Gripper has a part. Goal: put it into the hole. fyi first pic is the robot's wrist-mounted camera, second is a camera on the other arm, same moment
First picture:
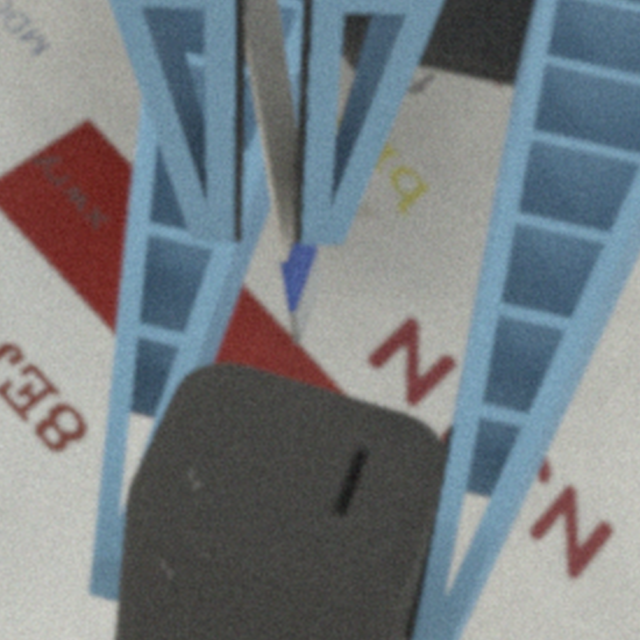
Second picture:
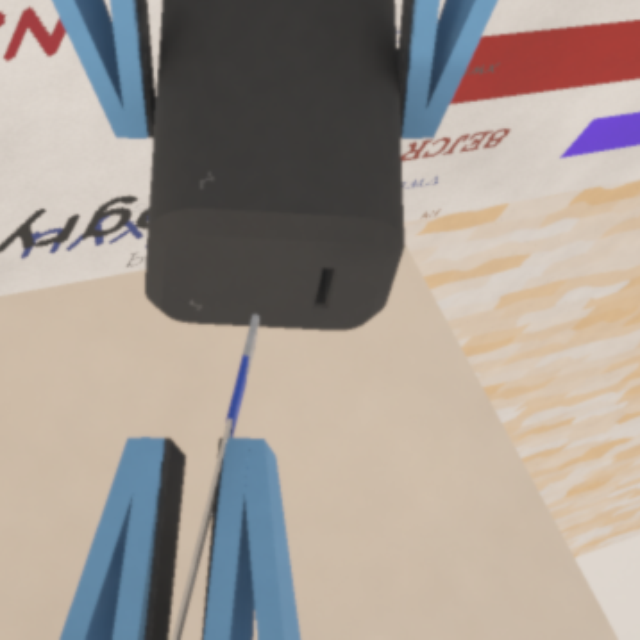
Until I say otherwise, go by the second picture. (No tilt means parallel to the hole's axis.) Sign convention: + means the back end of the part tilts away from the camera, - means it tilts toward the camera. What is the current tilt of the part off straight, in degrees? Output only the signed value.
+4
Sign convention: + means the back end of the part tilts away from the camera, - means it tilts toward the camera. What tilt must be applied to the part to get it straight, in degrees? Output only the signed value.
-4
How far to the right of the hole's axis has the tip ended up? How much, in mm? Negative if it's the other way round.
-6.7
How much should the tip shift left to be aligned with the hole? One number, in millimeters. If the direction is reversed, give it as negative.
-6.7
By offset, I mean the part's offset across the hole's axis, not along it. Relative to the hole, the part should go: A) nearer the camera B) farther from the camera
B
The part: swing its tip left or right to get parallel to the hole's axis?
left
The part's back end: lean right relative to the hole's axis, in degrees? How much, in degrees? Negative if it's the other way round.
-12
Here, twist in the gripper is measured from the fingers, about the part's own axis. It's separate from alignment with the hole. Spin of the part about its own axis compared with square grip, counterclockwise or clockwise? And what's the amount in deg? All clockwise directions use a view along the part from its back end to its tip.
clockwise, 15°
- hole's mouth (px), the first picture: x=351, y=480
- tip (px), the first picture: x=308, y=312
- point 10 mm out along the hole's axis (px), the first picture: x=366, y=402
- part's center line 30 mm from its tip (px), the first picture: x=265, y=46
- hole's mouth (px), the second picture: x=324, y=288
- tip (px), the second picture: x=254, y=330
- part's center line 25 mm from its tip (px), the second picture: x=186, y=599
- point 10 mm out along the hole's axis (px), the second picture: x=325, y=380
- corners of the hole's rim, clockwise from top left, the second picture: x=323, y=269, x=335, y=269, x=325, y=306, x=314, y=306
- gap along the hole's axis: 9.4 mm
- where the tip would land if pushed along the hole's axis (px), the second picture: x=256, y=241
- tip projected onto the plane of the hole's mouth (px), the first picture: x=296, y=386
